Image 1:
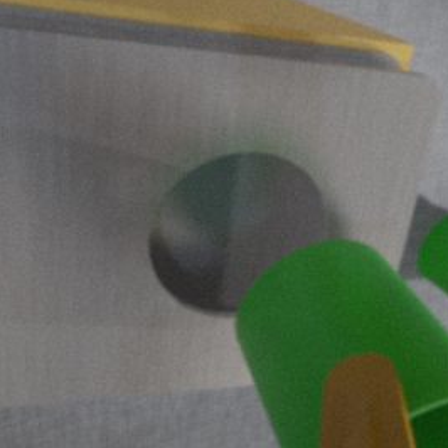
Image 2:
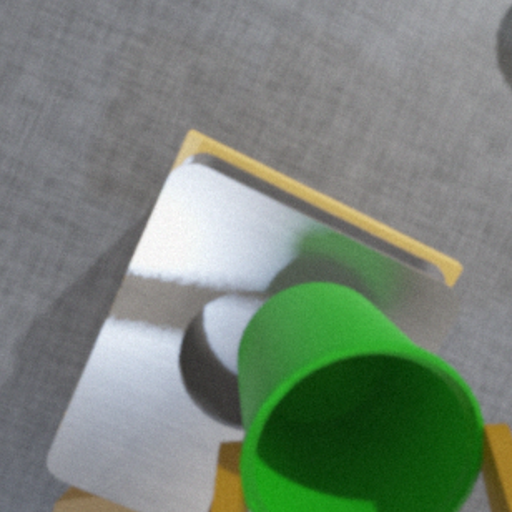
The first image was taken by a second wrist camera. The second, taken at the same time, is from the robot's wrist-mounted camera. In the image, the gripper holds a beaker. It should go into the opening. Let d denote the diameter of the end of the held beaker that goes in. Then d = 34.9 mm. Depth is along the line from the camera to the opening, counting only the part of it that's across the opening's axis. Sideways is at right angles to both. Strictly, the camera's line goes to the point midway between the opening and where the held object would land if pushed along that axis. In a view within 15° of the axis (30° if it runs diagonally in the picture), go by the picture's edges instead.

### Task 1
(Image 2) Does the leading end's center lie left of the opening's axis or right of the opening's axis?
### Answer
Right
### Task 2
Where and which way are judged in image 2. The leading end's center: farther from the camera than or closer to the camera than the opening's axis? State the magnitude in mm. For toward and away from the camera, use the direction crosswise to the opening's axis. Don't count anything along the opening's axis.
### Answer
Closer, 8.5 mm
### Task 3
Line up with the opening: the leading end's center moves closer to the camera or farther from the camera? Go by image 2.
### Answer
Farther
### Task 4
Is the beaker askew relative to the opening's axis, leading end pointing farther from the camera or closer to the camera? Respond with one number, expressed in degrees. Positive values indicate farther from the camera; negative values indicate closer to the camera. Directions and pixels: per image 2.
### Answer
1.0
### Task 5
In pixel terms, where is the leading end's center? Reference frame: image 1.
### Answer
[315, 307]
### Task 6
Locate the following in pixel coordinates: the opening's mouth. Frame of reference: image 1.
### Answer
[243, 240]
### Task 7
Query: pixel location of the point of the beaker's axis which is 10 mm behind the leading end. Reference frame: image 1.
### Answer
[335, 340]
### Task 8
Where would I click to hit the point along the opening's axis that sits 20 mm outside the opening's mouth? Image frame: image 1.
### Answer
[273, 289]
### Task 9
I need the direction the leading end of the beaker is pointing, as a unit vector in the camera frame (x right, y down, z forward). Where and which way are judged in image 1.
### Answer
[-0.42, -0.65, 0.63]
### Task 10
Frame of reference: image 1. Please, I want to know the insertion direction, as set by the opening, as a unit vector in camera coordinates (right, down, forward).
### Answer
[-0.38, -0.52, 0.76]
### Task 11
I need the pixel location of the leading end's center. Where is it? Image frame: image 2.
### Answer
[314, 356]
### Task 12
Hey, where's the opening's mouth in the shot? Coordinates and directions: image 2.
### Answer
[255, 364]
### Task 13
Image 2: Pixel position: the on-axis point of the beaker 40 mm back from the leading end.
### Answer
[360, 448]
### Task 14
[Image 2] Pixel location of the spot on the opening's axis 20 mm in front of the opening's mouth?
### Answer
[249, 402]
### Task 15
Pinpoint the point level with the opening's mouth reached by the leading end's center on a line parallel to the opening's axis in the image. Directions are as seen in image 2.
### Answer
[313, 335]
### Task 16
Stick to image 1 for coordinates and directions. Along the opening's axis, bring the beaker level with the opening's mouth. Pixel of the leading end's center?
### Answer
[295, 277]
